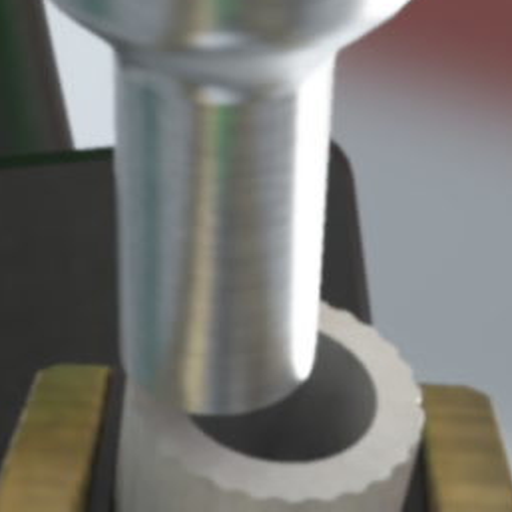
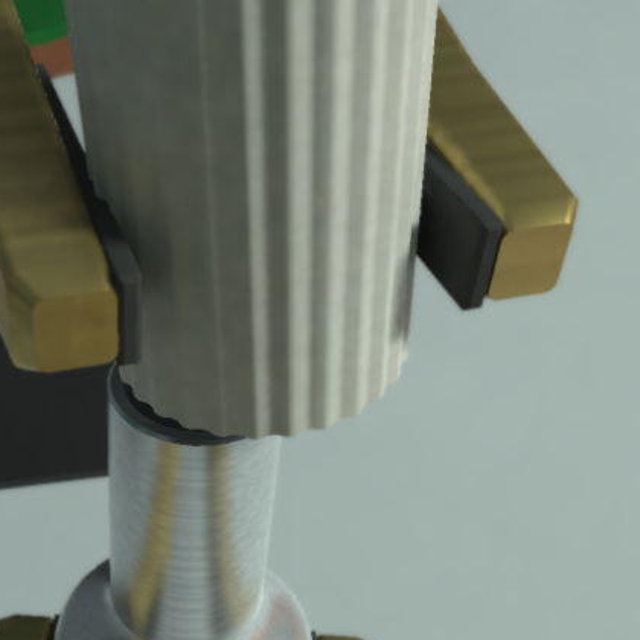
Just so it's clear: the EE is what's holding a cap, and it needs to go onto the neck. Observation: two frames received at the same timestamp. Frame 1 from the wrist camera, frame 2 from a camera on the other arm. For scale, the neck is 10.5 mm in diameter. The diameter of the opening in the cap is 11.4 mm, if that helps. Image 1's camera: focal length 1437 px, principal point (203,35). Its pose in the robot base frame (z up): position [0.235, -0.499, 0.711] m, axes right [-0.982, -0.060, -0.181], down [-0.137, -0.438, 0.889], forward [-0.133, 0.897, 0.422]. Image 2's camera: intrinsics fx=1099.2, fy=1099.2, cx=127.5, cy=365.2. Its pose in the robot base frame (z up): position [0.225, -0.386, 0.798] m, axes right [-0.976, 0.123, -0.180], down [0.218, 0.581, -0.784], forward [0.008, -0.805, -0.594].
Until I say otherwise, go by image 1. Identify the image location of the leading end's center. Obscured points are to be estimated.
(275,386)
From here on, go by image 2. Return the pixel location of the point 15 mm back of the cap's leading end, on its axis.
(251,94)
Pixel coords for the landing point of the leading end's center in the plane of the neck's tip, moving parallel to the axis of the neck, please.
(254,381)
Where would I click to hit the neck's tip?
(196,381)
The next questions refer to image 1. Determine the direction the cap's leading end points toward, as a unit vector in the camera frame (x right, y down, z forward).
[0.11, -0.86, -0.49]
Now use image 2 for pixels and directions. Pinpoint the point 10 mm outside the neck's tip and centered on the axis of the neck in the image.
(204,236)
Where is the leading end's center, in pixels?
(258,336)
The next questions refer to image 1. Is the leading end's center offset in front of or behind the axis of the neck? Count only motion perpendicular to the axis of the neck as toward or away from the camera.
Behind
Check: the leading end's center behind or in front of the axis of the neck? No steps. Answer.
Behind
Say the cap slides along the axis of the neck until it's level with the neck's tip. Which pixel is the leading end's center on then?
(277,340)
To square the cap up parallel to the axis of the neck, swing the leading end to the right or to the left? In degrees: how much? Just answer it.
Left, 6°
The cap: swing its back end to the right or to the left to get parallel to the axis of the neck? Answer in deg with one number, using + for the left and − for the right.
-6
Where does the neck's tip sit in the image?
(216,347)
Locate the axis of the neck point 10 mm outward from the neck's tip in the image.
(214,480)
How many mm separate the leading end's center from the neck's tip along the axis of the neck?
3.3 mm
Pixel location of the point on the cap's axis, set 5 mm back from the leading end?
(263,451)
